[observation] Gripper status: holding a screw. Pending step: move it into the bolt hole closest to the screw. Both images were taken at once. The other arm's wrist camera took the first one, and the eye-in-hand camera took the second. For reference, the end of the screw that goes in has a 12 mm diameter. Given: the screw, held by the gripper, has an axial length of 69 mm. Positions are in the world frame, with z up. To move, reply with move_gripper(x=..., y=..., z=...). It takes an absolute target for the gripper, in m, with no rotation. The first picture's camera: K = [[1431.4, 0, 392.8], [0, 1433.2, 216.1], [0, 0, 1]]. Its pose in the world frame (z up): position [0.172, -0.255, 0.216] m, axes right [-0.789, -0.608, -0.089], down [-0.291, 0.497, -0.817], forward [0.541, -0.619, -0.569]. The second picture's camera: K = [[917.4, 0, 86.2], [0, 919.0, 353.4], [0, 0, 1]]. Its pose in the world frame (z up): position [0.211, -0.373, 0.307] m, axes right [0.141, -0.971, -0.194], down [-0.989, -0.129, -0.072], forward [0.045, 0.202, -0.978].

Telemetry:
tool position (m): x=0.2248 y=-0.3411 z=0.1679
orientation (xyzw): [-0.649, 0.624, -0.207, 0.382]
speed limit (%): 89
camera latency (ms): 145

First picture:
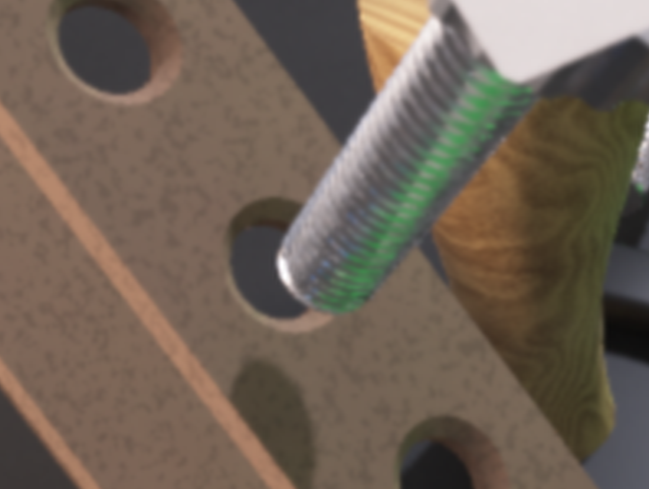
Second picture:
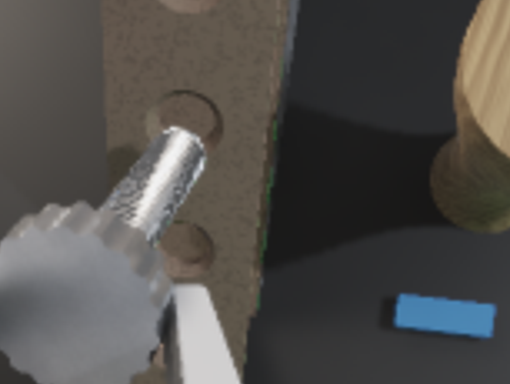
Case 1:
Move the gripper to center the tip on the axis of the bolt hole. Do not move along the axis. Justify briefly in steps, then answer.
Now at x=0.2248 y=-0.3411 z=0.1679
Move by x=0.0020 y=-0.0002 z=0.0022
x: 0.2248 + 0.0020 = 0.2268
y: -0.3411 - 0.0002 = -0.3413
z: 0.1679 + 0.0022 = 0.1701
Final answer: move_gripper(x=0.2268, y=-0.3413, z=0.1701)
